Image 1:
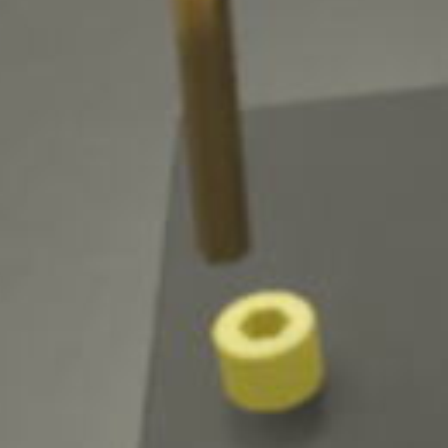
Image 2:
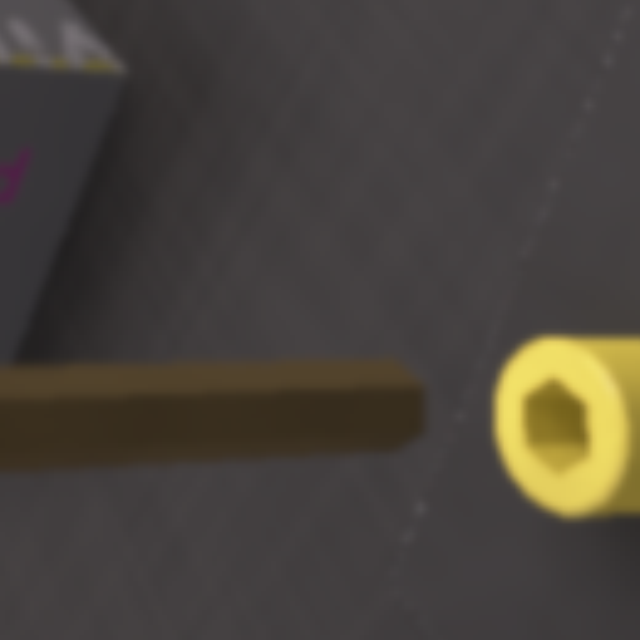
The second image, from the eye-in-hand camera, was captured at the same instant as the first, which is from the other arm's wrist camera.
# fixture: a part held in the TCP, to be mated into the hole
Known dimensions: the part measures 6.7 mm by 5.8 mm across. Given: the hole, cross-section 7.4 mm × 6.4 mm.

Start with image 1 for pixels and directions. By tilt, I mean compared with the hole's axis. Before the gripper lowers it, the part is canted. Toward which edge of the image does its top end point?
Right

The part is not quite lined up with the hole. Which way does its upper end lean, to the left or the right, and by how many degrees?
To the right, 5.1°

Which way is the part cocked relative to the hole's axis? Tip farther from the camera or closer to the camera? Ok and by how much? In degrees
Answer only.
Closer, 1.2°
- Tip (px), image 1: (224, 252)
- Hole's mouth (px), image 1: (264, 323)
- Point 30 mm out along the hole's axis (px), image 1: (226, 132)
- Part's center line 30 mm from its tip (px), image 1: (205, 44)
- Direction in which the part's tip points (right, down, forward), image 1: [0.00, 0.88, 0.48]
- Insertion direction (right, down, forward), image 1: [0.08, 0.85, 0.52]
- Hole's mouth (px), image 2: (555, 425)
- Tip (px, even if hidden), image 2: (399, 404)
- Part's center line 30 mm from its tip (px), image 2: (72, 417)
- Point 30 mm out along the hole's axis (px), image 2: (224, 430)
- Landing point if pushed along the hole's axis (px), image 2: (526, 403)
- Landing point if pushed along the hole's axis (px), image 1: (239, 328)
